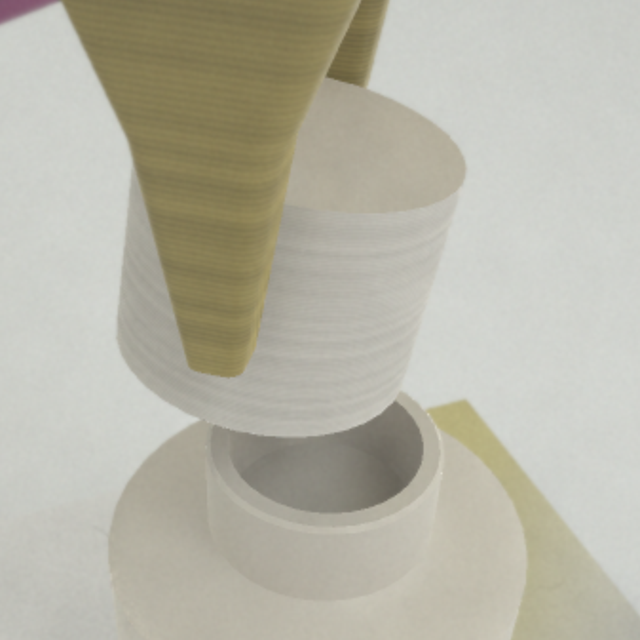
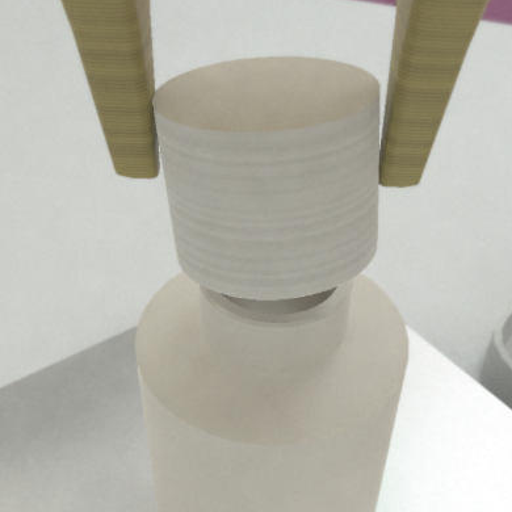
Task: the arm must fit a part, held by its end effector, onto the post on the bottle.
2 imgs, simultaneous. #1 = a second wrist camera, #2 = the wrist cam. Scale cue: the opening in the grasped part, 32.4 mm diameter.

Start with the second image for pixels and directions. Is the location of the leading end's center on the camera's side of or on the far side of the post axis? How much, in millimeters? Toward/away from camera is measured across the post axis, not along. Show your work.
The second image: leading end at (277, 243), post at (276, 270)
The first image: leading end at (263, 343), post at (325, 440)
Let g be the gap along the axis, d the offset away from the second image's camera, and s the offset to the right in the second image
s ≈ 0.0 mm
In the second image it looks 4.8 mm out along the axis: 0.76 g + 0.65 d = 4.8
In the first image it looks -8.4 mm across the axis (right is positive): 0.98 d - 0.21 s = -8.4
Solving: g = 13.6 mm, d = -8.6 mm
Answer: camera's side, 8.6 mm

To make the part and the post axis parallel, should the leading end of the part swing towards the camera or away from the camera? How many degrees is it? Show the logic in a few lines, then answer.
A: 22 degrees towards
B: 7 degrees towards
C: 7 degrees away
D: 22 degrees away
Leading end at (277, 243)
20 mm back along its center line: (269, 136)
If it were straight, that would be at (281, 143)
The difference has a component of 7.9 px away from the camera
At about 3.15 px/mm, that's 7.9 / 3.15 = 2.5 mm
Its top leans asin(2.5 / 20) = 7° that way, so its leading end points towards the camera
Answer: C

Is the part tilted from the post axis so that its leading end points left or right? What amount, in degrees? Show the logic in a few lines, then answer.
Leading end at (277, 243)
20 mm back along its center line: (269, 136)
If it were straight, that would be at (281, 143)
The difference has a component of 11.9 px left
At about 6.26 px/mm, that's 11.9 / 6.26 = 1.9 mm
Its top leans asin(1.9 / 20) = 5° that way, so its leading end points right
Answer: right, 5 degrees

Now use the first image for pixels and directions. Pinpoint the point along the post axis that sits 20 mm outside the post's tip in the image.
(334, 314)

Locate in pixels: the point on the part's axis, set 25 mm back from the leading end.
(300, 155)

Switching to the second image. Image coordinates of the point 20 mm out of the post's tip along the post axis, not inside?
(279, 185)

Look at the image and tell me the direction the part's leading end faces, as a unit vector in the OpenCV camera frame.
[0.04, 0.85, 0.53]

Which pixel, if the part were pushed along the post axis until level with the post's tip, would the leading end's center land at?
(275, 299)

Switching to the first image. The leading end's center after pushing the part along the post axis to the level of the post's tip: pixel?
(261, 426)

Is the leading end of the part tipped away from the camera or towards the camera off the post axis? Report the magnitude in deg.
towards, 4 degrees

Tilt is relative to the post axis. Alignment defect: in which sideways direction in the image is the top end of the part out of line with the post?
Right

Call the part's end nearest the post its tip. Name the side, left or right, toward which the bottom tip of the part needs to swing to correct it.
right

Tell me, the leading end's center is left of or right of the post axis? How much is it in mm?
left, 8.3 mm
